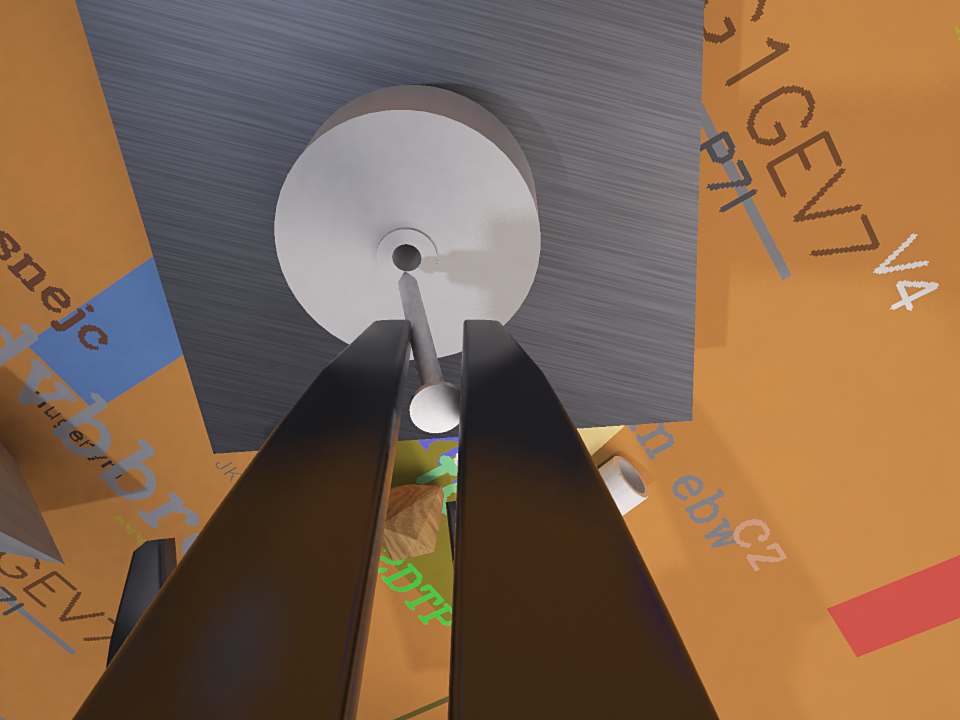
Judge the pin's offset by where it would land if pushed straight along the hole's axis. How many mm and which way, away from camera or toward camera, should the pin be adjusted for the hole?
1.2 mm toward the camera.

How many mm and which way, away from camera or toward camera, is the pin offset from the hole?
1.2 mm away from the camera.

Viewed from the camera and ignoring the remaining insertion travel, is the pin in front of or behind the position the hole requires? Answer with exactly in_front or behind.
behind

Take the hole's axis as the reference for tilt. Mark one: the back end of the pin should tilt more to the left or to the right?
left

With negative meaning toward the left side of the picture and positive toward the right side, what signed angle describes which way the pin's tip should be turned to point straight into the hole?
+10.2°

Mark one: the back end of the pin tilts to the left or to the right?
right

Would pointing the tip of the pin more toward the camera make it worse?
No

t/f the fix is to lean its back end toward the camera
false
